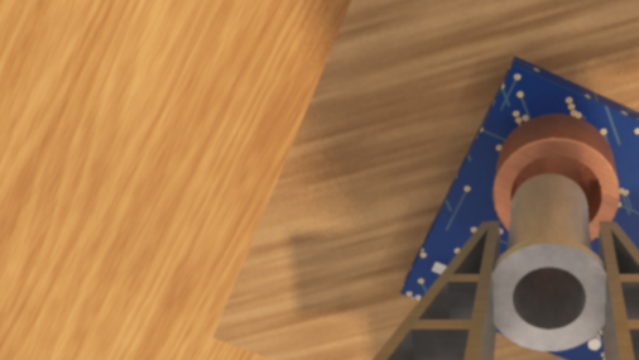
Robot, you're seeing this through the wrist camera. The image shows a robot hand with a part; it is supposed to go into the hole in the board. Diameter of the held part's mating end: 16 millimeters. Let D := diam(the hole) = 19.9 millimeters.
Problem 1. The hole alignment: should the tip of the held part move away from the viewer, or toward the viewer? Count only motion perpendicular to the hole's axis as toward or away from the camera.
Away
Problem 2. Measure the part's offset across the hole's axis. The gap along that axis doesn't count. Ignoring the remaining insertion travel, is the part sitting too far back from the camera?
No.
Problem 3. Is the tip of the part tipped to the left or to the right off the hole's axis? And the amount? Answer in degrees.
0 degrees
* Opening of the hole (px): (556, 196)
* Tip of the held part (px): (549, 207)
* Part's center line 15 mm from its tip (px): (549, 249)
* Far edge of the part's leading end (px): (549, 241)
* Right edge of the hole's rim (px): (601, 196)
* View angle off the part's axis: 31 degrees
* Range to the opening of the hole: 15.6 cm
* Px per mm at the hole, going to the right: 4.6
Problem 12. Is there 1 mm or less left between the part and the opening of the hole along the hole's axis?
No
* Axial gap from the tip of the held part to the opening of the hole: 5.7 mm
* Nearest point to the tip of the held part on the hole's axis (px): (556, 210)
